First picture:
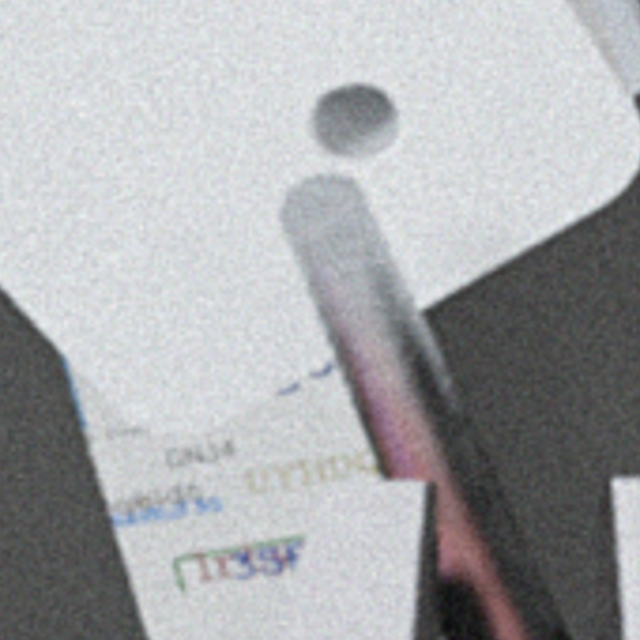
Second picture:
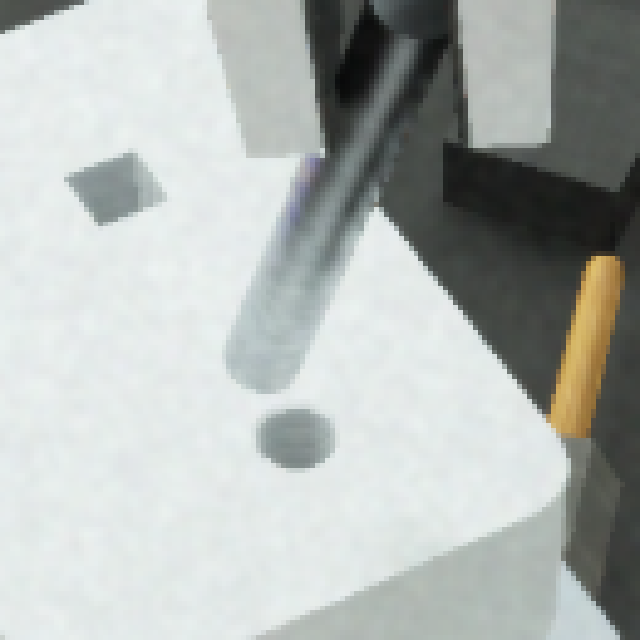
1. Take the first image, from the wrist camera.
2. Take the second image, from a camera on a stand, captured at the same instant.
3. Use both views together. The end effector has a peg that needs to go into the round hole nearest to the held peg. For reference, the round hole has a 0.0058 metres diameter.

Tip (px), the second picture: [261, 358]
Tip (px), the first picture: [322, 208]
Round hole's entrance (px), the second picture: [297, 435]

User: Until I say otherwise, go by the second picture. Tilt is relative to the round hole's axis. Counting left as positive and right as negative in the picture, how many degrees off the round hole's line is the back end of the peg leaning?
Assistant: -13.8°

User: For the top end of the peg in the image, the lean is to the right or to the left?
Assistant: right
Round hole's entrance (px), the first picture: [357, 125]
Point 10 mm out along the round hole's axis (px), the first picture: [359, 195]
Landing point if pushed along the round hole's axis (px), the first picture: [323, 142]

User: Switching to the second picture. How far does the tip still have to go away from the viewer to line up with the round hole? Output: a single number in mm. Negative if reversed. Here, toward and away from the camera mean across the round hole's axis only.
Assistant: +1.0

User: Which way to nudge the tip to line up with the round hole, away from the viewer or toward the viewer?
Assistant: Away
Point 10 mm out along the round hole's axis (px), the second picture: [295, 340]
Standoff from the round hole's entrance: 9.3 mm
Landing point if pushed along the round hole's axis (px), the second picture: [264, 447]
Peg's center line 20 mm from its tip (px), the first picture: [417, 430]
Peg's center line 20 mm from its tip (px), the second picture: [330, 199]

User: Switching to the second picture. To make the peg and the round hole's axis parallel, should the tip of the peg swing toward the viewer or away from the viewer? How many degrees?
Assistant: Toward, 11.3°

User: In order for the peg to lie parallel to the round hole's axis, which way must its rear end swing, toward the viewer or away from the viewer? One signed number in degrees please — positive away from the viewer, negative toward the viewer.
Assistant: +11.3
